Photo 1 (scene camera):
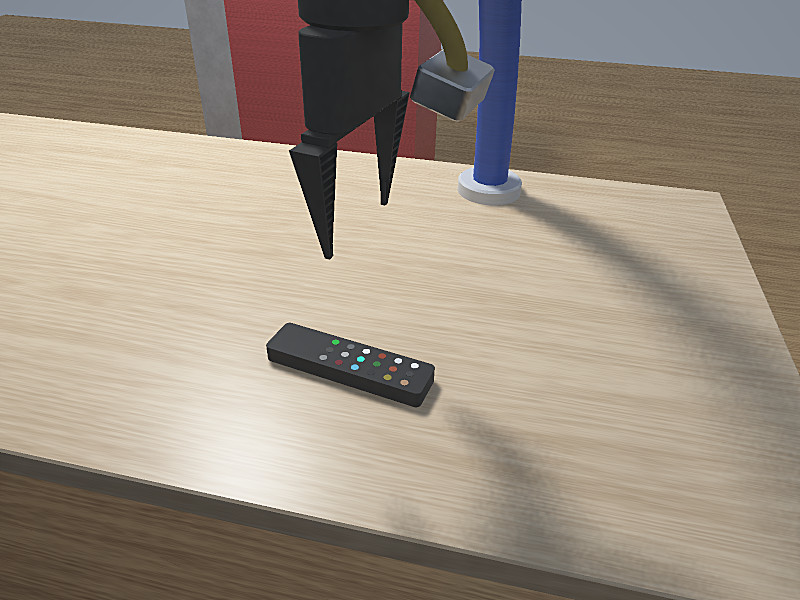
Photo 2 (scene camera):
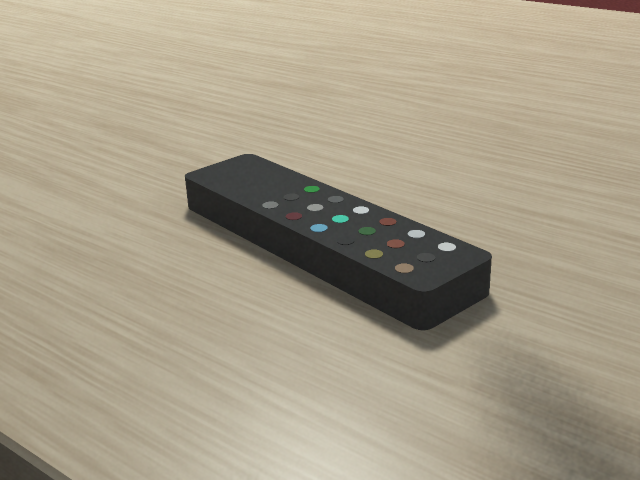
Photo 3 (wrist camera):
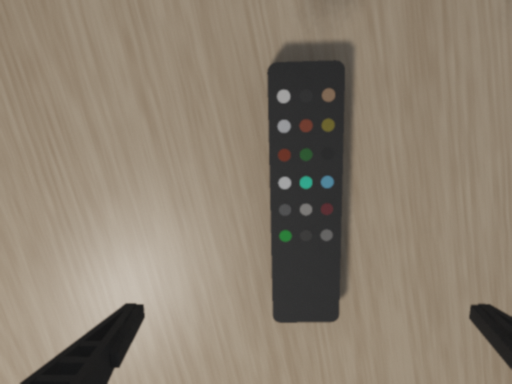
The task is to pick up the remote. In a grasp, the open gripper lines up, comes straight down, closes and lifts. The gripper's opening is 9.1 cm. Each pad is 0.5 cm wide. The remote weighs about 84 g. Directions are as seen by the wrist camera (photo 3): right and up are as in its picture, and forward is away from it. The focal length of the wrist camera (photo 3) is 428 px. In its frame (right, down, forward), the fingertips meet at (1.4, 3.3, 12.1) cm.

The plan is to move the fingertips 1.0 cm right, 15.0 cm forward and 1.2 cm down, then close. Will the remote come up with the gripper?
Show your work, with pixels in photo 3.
Open fingertips: (222, 264) and (366, 264)
Their height above the table: 0.3 cm
Way in: clear.
The fingers overlap it by 1.4 cm from their tips.
Width at the pads: 4.1 cm
Once gripped, the pads press on it head-on.
Weight: about 84 g
Center of mass: (304, 198), 4.5 cm horizontally from the middle of where it's gripped
The pads can hold that.
Answer: Yes

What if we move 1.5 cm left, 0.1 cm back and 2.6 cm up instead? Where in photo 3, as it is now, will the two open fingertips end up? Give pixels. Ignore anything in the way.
(92, 219) and (417, 218)

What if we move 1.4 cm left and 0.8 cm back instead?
(83, 317) and (427, 318)

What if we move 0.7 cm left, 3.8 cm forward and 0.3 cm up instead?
(153, 273) and (398, 273)
